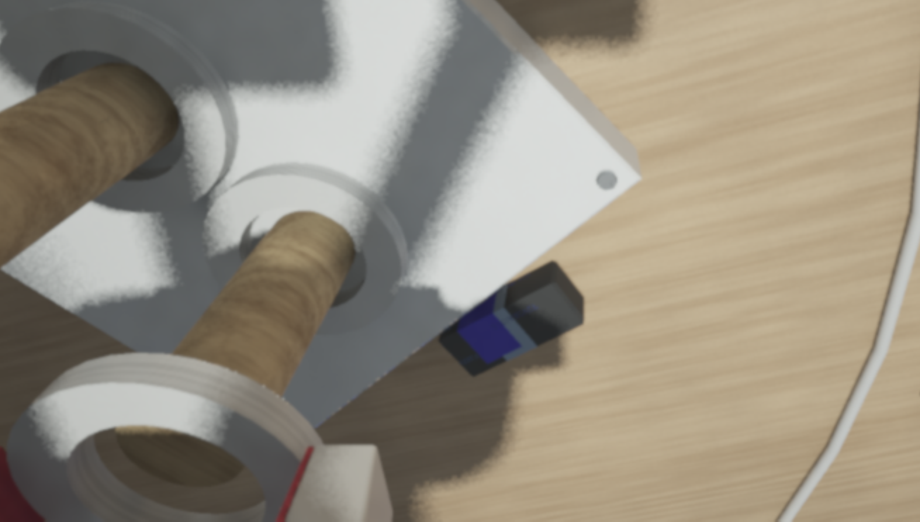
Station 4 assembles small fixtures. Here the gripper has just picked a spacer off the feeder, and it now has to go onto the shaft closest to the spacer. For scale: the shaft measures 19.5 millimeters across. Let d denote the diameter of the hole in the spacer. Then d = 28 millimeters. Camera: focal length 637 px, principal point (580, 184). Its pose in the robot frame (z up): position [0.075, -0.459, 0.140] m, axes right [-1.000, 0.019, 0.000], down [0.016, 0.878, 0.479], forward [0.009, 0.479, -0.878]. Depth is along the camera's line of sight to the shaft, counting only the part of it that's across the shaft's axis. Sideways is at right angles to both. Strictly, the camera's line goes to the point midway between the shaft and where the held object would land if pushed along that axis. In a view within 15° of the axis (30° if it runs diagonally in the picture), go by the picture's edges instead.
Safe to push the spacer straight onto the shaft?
Yes. It's lined up and straight, so push it straight on.

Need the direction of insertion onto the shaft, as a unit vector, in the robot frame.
[0.00, 0.00, -1.00]

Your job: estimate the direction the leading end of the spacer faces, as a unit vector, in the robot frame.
[0.00, 0.00, -1.00]

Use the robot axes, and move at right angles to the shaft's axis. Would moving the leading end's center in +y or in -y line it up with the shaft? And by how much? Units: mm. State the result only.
-y, 1 mm

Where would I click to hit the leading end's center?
(189, 457)

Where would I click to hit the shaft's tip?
(182, 446)

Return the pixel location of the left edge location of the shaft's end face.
(118, 420)

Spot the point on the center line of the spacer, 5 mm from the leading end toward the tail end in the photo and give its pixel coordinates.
(171, 486)

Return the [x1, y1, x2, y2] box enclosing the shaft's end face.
[116, 401, 246, 486]

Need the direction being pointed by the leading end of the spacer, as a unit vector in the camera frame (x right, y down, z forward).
[0.00, -0.48, 0.88]

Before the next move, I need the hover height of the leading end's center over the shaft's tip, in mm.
1 mm
